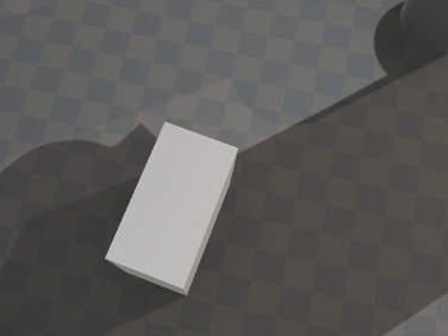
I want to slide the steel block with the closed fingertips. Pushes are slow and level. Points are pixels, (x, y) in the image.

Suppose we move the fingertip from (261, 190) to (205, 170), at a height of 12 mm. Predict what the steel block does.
It slides, and turns counterclockwise by about 35° (seen from above).
